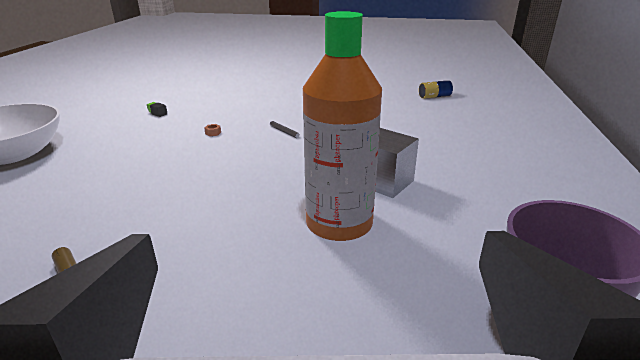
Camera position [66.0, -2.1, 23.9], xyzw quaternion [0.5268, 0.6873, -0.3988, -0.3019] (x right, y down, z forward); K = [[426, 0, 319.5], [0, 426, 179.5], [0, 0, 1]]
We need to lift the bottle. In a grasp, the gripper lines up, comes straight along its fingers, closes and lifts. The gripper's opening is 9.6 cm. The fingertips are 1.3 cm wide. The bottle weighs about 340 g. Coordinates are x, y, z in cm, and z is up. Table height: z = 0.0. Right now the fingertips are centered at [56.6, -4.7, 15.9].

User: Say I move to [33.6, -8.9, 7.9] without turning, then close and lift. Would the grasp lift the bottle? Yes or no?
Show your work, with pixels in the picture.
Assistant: Open fingertips: [287, 148] and [398, 147]
Their height above the table: 7.9 cm
Way in: clear.
The fingers overlap it by 2.7 cm from their tips.
Width at the pads: 6.2 cm
Once gripped, the pads press on it about 10° from head-on.
Weight: about 340 g
Center of mass: [340, 148]
The pads can hold that.
Answer: Yes
